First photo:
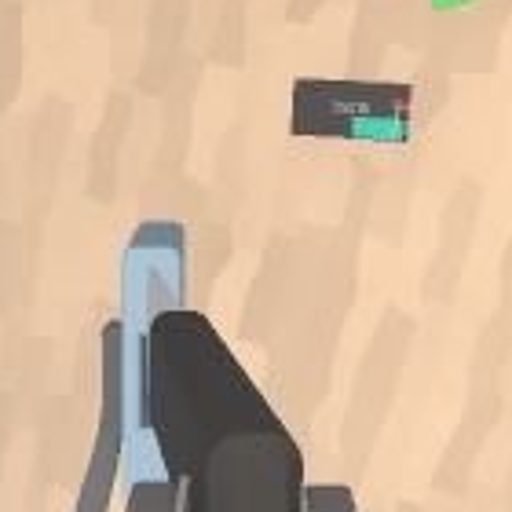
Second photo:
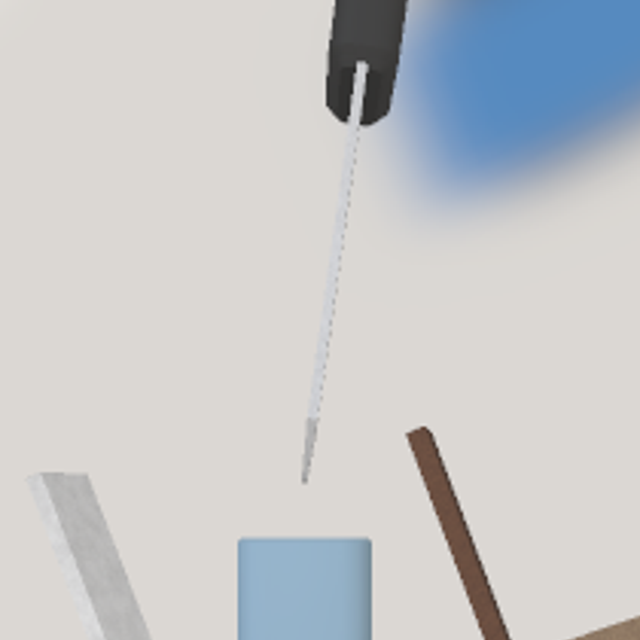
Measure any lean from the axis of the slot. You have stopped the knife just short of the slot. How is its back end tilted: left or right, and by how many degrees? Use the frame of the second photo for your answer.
Right, 8°
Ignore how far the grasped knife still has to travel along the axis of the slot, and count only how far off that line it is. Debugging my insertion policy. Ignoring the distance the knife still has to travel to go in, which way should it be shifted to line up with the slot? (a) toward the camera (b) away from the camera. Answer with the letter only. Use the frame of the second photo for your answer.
a
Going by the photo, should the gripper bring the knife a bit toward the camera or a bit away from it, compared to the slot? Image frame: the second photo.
A bit toward the camera, 19.1 mm.
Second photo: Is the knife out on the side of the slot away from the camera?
Yes
